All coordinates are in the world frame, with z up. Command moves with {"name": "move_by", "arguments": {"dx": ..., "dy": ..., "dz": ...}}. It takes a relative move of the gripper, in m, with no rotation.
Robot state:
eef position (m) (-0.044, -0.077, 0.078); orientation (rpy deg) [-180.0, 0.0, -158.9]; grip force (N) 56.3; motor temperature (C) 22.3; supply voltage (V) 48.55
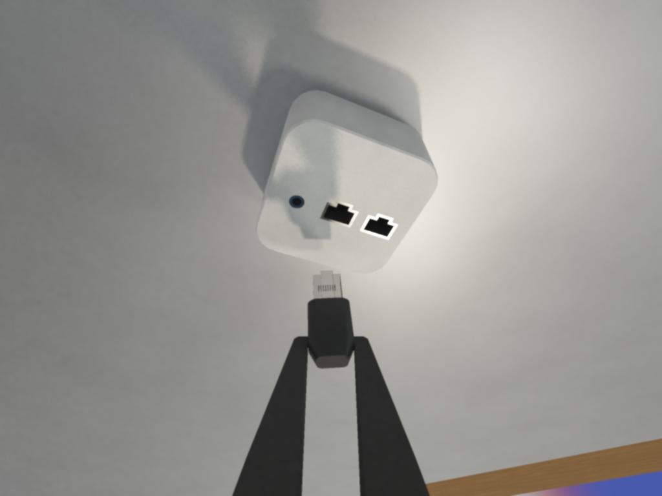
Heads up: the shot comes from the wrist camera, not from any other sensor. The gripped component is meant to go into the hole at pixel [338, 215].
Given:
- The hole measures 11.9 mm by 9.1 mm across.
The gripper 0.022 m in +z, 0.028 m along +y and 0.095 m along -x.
{"name": "move_by", "arguments": {"dx": -0.095, "dy": 0.028, "dz": 0.022}}
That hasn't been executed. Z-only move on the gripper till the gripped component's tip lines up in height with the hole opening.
{"name": "move_by", "arguments": {"dx": 0.000, "dy": 0.000, "dz": -0.017}}
